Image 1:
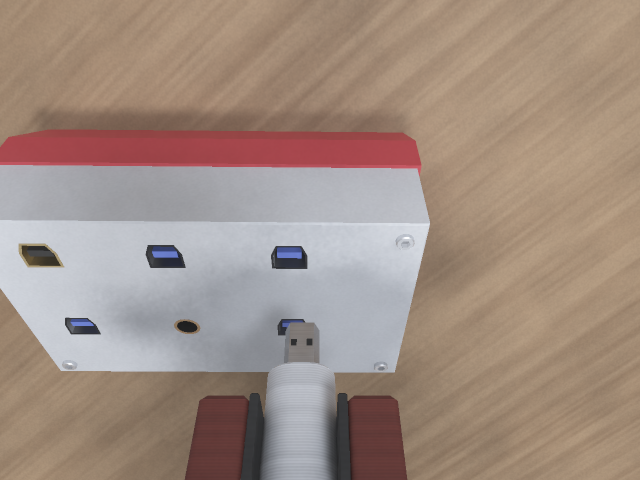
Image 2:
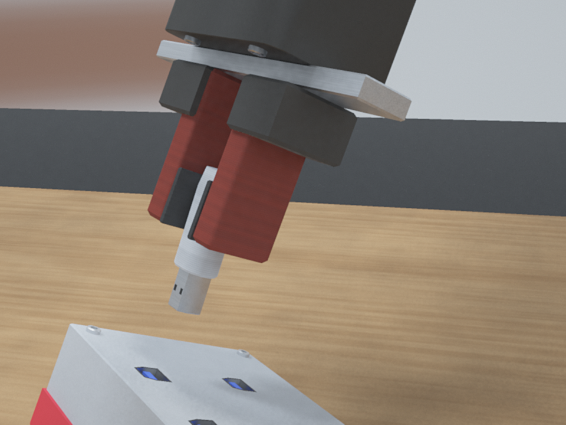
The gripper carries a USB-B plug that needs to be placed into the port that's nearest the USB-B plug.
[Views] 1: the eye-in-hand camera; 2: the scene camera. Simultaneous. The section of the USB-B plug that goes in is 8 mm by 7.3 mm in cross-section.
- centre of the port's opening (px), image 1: (289, 257)
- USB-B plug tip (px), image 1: (302, 331)
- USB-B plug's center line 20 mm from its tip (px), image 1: (300, 409)
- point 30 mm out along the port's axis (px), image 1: (283, 359)
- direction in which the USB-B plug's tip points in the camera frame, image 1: [0.00, -0.68, 0.74]
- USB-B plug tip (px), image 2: (182, 309)
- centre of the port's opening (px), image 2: (152, 373)
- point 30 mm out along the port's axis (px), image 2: (187, 276)
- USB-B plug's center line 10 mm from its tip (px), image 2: (193, 277)
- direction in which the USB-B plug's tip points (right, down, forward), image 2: [-0.31, 0.95, 0.08]
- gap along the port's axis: 19.3 mm
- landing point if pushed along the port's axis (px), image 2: (160, 370)
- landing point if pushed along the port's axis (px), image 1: (304, 270)
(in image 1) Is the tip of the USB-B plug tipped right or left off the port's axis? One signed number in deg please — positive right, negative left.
0
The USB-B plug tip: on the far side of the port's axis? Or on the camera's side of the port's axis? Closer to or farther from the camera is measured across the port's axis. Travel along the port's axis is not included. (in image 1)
far side
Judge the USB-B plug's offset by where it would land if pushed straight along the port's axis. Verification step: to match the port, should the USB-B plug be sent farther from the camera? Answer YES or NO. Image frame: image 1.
NO
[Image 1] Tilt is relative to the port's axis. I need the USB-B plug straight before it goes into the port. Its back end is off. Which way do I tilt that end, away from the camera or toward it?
Away from the camera.
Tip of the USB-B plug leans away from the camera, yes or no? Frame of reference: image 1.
Yes
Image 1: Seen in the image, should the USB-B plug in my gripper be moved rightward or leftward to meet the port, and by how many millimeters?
Leftward, 4.2 mm
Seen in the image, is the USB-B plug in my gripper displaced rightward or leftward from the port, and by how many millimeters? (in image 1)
Rightward, 4.2 mm
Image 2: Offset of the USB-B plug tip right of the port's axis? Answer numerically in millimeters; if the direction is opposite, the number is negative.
+2.0
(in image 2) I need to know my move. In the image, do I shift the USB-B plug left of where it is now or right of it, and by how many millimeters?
Left of it, 2.0 mm
